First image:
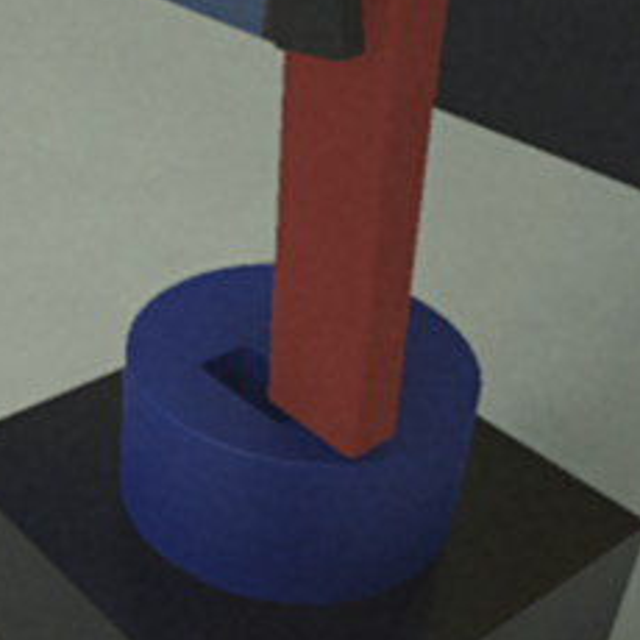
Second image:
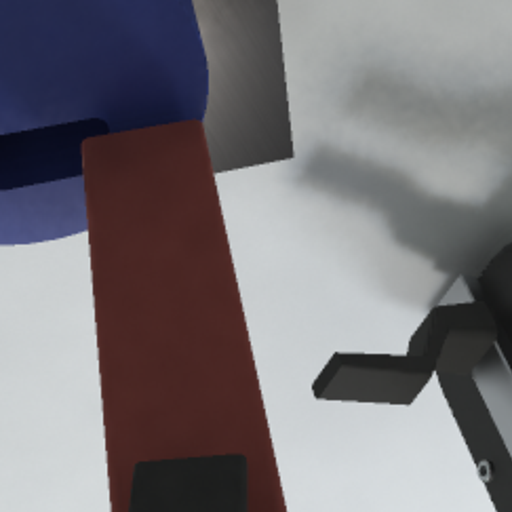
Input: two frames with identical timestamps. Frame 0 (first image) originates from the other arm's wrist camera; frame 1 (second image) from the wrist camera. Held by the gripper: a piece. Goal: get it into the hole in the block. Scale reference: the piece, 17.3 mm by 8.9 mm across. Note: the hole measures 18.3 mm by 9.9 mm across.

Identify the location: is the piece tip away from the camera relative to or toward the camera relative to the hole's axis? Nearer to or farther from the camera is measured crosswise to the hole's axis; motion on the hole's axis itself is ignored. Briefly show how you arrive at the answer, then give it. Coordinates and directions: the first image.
The first image: tip at (330,413), hole at (262,383)
The second image: tip at (145,151), hole at (47,154)
Let g be the gap along the axis, d the offset away from the first image's camera, and s the offset to the right in the first image
s ≈ 10.0 mm
In the first image it looks -3.1 mm out along the axis: 0.81 g + 0.58 d - 0.02 s = -3.1
In the second image it looks 0.1 mm out along the axis: 0.6 g - 0.49 d - 0.63 s = 0.1
Solving: g = 3.1 mm, d = -9.3 mm
Answer: Toward
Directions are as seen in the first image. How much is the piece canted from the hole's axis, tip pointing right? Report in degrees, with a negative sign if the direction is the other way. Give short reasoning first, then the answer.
Tip at (330,413)
50 mm back along its center line: (357,81)
If it were straight, that would be at (383,72)
The difference has a component of 25.1 px left
At about 8.73 px/mm, that's 25.1 / 8.73 = 2.9 mm
Its rear end leans asin(2.9 / 50) = 3° that way, so its tip points right
Answer: 3
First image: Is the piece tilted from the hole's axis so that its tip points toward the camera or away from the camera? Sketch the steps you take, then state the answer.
If it were straight, the piece would be seen about 54° from end-on
It's seen about 50° from end-on
Its rear end leans 54 - 50 = 4° toward the camera, so its tip points away from the camera
Answer: Away
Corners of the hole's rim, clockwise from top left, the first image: (196,365), (245,343), (330,402), (281,426)
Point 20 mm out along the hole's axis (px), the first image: (276,266)
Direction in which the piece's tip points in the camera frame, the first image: [0.03, 0.80, 0.60]
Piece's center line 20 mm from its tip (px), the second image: (161,252)
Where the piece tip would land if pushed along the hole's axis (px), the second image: (144,138)
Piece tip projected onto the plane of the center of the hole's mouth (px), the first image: (327,431)
